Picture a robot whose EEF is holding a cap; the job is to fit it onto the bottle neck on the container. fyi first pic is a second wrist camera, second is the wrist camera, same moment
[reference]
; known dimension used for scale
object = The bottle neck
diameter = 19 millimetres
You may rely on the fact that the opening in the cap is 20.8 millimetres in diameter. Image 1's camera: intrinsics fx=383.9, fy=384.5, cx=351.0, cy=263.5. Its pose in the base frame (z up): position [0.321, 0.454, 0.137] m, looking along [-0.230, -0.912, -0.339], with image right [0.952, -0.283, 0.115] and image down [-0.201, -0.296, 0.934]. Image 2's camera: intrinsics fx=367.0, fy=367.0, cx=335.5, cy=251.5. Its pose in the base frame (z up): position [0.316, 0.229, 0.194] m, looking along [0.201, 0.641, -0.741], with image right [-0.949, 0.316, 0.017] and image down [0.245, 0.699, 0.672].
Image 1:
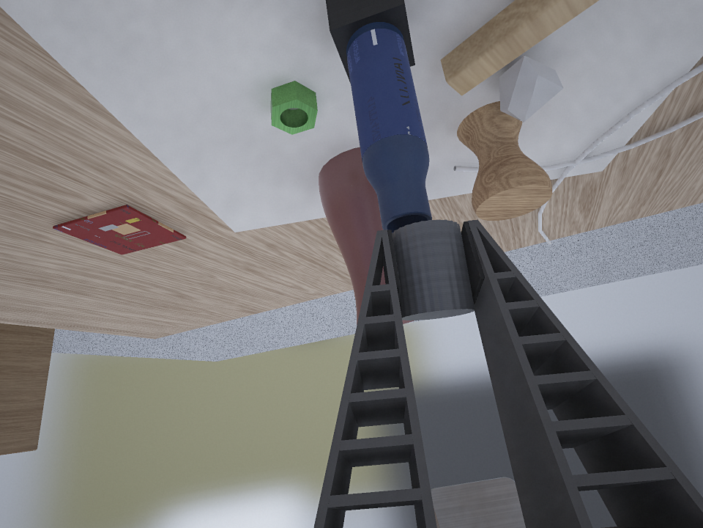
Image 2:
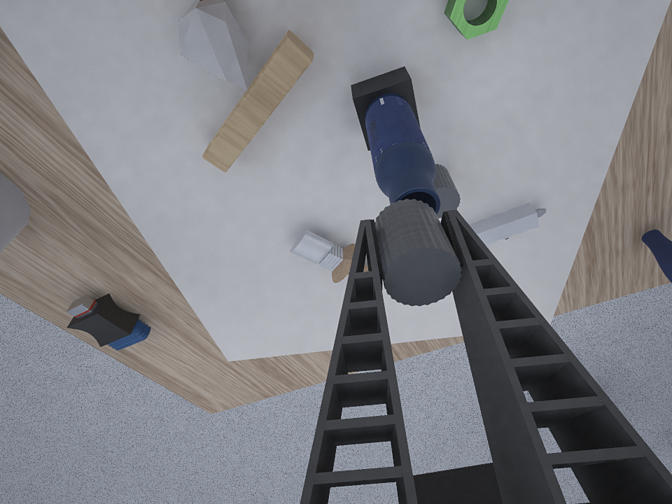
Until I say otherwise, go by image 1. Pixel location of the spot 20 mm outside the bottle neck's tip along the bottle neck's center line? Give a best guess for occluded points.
(416, 274)

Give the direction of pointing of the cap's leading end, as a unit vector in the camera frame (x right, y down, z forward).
[-0.09, -0.96, 0.26]

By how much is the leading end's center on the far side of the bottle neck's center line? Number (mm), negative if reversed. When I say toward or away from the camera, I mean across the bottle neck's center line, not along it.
-3.2

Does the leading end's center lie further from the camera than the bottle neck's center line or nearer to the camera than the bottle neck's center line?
Nearer

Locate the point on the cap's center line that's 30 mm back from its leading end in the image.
(437, 314)

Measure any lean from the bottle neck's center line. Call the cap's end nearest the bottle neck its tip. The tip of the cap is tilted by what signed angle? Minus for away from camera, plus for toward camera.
+5°

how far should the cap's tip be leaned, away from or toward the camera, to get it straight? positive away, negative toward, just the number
+5°

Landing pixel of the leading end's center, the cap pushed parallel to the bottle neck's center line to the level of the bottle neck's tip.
(421, 217)

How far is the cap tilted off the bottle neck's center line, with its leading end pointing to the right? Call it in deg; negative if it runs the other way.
2

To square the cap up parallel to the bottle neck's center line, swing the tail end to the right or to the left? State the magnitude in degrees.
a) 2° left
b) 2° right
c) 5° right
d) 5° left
b

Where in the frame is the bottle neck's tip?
(407, 224)

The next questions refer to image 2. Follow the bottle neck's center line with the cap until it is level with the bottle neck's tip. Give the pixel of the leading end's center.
(402, 218)

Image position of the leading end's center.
(405, 227)

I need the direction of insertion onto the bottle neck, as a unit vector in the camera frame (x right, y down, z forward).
[-0.02, -0.67, 0.74]

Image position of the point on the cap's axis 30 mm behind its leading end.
(422, 278)

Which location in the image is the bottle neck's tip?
(416, 208)

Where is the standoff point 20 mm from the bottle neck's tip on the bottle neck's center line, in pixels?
(426, 241)

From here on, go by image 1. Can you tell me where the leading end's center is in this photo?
(424, 232)
